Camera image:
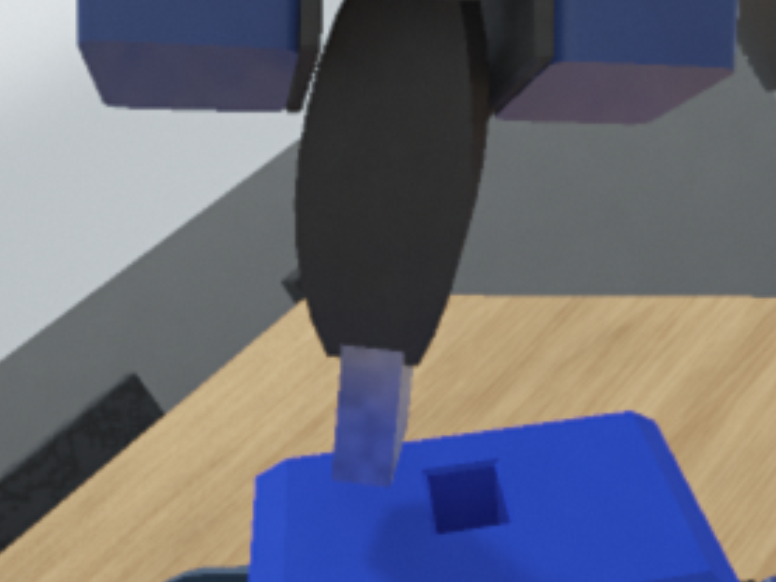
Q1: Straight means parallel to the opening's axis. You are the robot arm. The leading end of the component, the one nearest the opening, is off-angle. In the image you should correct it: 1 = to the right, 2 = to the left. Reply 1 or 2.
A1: 1
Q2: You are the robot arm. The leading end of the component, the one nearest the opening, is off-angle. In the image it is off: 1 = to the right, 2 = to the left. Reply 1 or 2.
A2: 2
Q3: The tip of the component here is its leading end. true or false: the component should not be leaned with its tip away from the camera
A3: true
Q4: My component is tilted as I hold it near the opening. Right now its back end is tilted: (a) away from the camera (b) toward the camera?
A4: b
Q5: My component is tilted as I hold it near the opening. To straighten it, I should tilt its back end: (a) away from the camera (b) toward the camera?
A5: a
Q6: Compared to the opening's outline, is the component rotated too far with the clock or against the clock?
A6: with
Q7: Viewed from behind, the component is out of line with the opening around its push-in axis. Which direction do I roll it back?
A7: Counterclockwise
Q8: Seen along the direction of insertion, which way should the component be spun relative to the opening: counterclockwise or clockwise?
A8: It should be spun counterclockwise.
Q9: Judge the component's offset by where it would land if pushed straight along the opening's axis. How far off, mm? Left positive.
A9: 5.0 mm
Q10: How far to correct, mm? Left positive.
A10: -5.0 mm
